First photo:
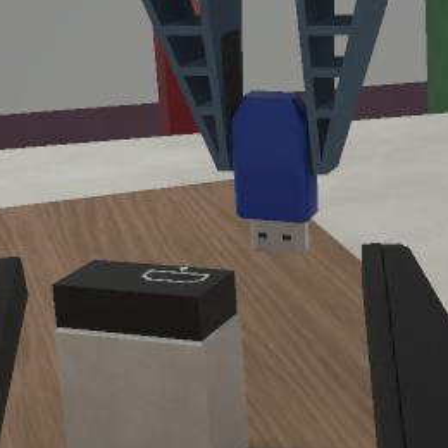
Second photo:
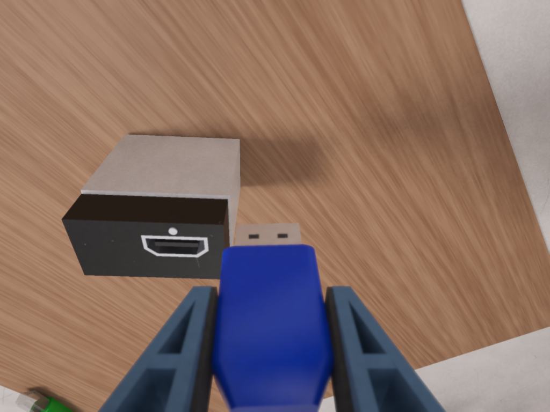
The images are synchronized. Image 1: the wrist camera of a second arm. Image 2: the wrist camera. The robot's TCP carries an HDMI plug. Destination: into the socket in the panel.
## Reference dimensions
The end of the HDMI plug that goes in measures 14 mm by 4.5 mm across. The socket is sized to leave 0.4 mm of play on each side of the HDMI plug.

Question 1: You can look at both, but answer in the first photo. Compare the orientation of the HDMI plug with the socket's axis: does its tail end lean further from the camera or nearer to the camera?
nearer
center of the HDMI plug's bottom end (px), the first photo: [278, 250]
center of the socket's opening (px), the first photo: [173, 276]
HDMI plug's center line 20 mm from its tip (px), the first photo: [275, 170]
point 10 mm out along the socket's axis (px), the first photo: [170, 237]
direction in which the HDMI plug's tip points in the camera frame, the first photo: [0.03, 0.94, 0.34]
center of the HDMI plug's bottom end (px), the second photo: [267, 230]
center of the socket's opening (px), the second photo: [175, 246]
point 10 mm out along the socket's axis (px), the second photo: [166, 276]
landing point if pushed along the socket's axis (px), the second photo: [268, 216]
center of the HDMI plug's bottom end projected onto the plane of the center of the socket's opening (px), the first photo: [280, 269]

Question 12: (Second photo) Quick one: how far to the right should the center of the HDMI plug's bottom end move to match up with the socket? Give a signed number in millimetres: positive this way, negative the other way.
-21.0

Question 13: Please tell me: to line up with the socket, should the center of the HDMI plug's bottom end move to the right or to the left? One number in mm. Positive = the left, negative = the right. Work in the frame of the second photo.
+21.0
